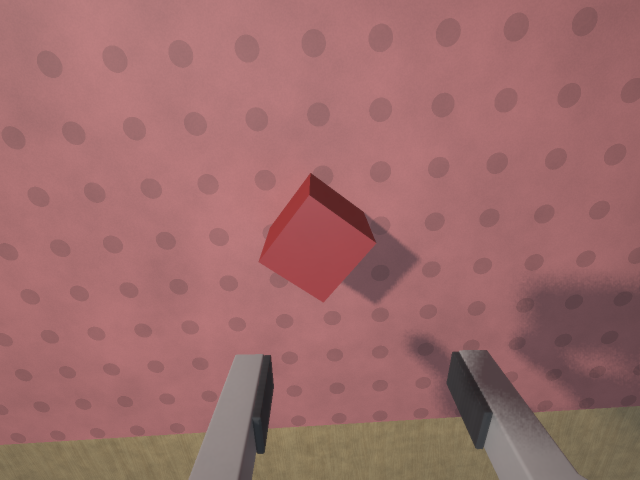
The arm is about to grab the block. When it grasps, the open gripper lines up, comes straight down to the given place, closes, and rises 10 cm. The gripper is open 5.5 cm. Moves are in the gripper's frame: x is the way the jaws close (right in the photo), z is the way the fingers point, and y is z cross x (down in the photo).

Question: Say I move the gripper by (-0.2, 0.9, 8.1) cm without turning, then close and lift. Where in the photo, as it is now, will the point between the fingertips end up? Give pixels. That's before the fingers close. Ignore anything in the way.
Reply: (338, 270)

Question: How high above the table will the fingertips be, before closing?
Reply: 2.6 cm

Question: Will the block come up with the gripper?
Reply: No.

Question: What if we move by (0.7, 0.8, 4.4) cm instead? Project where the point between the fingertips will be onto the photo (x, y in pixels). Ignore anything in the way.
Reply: (363, 308)

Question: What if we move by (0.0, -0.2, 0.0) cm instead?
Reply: (361, 364)
